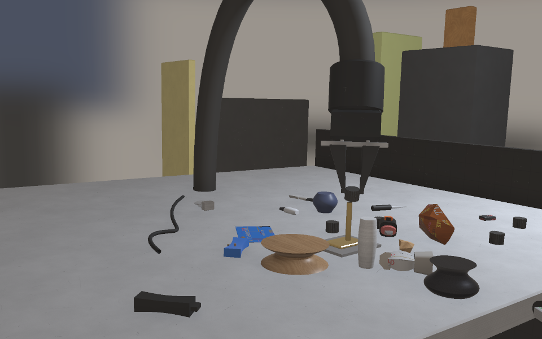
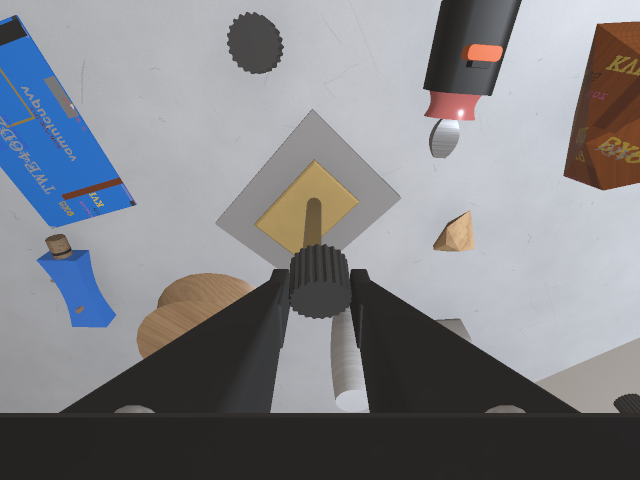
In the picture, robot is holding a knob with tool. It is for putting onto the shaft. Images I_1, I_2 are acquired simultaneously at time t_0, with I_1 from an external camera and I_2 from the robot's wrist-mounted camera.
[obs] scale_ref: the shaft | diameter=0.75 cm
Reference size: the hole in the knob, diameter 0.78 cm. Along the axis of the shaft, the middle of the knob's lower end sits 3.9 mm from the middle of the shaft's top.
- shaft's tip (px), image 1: [349, 202]
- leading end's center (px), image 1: [351, 199]
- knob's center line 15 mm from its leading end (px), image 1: [352, 189]
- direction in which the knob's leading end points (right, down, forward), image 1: [-0.03, 0.93, 0.36]
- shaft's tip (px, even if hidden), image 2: [311, 263]
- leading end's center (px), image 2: [318, 264]
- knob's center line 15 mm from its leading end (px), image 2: [320, 299]
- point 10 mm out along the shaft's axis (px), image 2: [310, 280]
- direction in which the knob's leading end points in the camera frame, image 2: [-0.03, -0.67, 0.74]
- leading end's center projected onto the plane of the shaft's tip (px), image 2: [318, 258]
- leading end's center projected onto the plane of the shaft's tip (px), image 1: [351, 202]
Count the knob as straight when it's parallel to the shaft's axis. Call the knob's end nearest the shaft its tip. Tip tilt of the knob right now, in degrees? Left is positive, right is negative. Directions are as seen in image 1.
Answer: +2.3°
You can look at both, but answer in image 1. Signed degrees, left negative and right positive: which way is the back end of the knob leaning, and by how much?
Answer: +2.3°
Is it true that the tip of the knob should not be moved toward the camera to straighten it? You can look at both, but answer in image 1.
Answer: No
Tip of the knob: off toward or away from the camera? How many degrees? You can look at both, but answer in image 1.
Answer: Away, 12.1°
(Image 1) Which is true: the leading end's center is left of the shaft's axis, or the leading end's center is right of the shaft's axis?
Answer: right
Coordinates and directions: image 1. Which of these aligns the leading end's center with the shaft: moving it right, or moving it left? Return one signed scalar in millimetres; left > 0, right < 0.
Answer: 3
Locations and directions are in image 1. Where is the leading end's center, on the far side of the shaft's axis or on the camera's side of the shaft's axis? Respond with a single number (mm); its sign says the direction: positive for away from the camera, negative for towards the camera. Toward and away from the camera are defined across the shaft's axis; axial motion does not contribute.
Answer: 2
